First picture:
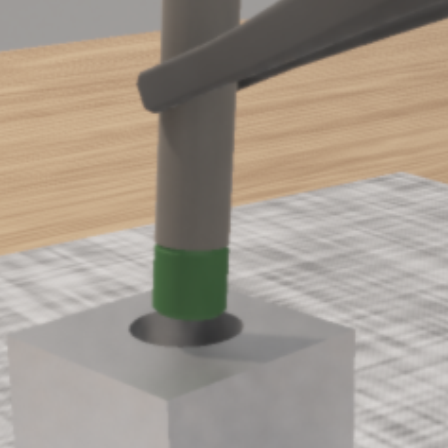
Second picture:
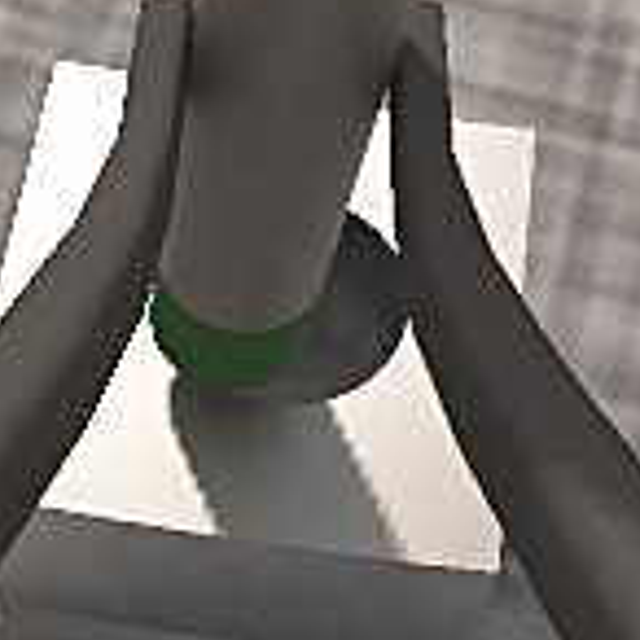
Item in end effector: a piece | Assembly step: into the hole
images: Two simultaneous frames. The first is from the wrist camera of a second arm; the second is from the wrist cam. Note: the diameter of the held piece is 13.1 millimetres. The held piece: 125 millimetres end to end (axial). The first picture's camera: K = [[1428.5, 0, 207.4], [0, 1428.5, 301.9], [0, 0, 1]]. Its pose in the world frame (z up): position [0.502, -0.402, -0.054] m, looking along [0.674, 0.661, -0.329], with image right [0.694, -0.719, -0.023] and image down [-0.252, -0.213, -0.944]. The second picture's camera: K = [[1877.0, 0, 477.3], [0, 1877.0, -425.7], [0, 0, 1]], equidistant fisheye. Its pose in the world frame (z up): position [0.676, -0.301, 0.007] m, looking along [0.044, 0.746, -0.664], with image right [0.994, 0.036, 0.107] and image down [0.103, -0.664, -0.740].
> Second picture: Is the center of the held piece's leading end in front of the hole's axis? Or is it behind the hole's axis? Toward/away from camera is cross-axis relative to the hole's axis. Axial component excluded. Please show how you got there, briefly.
The second picture: lower end at (227, 323), hole at (290, 297)
The first picture: lower end at (189, 311), hole at (186, 326)
Let g be the gap along the axis, d the offset away from the second picture's camera, and s the offset to the right in the second picture
s ≈ -5.3 mm
In the second picture it looks -2.6 mm out along the axis: 0.44 g + 0.9 d + 0.03 s = -2.6
In the first picture it looks 2.6 mm out along the axis: 0.94 g + 0.23 d + 0.26 s = 2.6
Solving: g = 5.6 mm, d = -5.4 mm
Answer: in front
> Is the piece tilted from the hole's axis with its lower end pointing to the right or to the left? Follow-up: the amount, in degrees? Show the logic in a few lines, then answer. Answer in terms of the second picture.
Lower end at (227, 323)
30 mm back along its center line: (269, 146)
If it were straight, that would be at (226, 143)
The difference has a component of 43.5 px to the right
At about 14.35 px/mm, that's 43.5 / 14.35 = 3.0 mm
Its rear end leans asin(3.0 / 30) = 6° that way, so its lower end points to the left
Answer: 6° left
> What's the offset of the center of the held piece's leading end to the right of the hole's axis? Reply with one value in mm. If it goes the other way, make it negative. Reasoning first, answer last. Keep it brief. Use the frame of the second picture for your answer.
Lower end at (227, 323), hole at (290, 297)
Gap along the axis ≈ 5.5 mm
Pushed straight in, it lands at (227, 350)
Its miss has a component of 61.6 px to the left
Scale that way ≈ 11.65 px/mm
Offset = 61.6 / 11.65 = 5.3 mm
Answer: -5.3
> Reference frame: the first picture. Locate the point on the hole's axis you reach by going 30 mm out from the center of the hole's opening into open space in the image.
(181, 165)
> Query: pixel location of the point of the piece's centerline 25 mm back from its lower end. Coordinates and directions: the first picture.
(194, 170)
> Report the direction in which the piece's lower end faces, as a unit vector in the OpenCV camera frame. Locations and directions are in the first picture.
[-0.04, 0.97, 0.25]
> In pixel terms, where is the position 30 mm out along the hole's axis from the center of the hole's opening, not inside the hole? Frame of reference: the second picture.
(300, 122)
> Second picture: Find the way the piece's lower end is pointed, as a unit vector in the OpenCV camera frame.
[-0.21, 0.73, 0.65]
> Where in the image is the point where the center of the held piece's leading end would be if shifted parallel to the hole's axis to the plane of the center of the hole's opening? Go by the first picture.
(190, 341)
